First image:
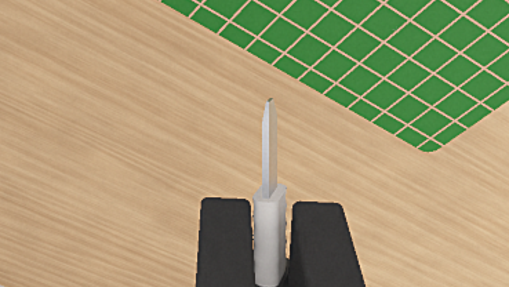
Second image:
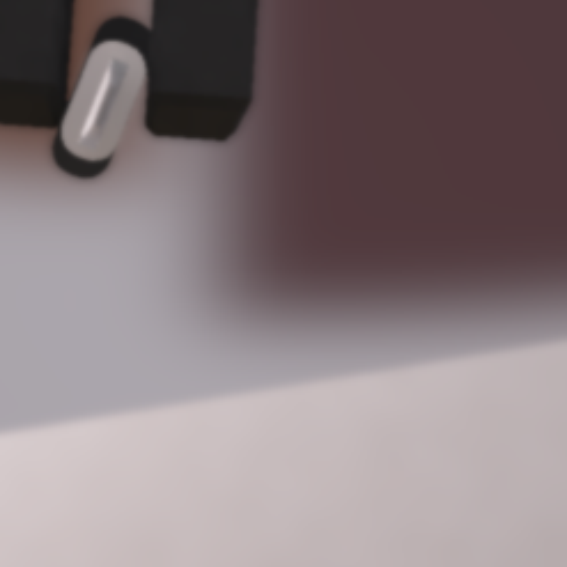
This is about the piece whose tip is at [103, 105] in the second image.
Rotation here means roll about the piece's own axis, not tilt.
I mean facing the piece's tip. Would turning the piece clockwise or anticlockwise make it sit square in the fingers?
Anticlockwise
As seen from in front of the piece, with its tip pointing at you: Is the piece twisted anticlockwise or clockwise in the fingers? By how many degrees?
Clockwise, 18°
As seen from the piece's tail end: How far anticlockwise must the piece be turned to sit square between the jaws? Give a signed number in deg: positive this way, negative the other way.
-18
